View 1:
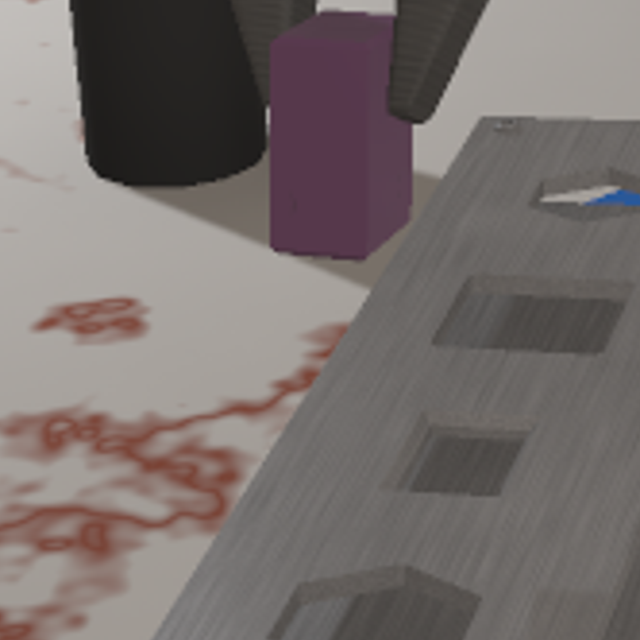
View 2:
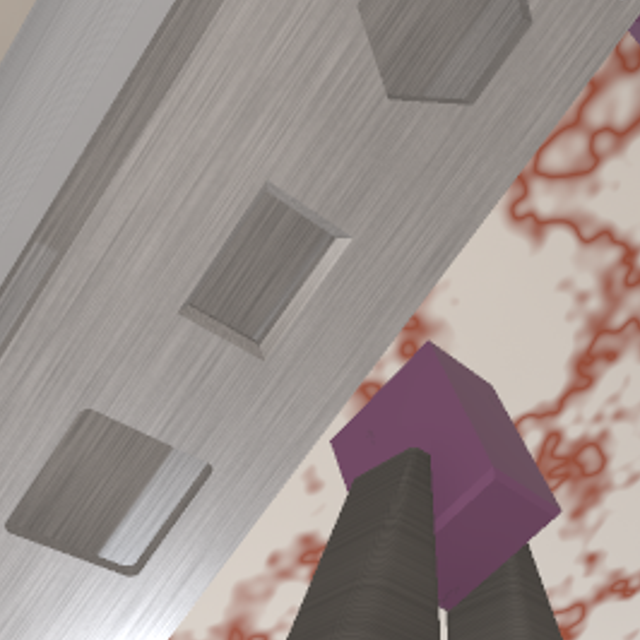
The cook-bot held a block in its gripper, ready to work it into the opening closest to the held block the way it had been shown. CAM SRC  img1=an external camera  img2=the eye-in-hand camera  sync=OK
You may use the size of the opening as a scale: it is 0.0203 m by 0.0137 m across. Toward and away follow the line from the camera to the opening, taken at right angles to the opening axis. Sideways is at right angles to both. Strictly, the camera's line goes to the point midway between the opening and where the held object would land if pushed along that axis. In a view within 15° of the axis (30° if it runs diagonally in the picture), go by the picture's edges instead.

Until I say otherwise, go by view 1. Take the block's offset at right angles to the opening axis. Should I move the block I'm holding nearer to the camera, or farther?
I should move it nearer.

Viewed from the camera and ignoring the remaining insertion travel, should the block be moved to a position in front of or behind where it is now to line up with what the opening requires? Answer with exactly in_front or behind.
in_front

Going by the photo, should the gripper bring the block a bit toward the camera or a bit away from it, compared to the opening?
A bit toward the camera, 3.9 mm.

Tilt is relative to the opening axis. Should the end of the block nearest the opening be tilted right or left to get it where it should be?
right

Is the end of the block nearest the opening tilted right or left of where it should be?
left

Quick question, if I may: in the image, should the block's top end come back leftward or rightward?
It should come back 5° leftward.

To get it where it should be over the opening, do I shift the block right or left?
right

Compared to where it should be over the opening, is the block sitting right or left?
left

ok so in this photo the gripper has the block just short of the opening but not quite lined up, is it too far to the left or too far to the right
too far to the left

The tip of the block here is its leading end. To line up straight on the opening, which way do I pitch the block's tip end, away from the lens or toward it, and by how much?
Away from the lens, 8°

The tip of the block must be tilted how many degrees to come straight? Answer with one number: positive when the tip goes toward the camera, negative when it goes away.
-8°

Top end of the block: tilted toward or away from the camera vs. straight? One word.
away
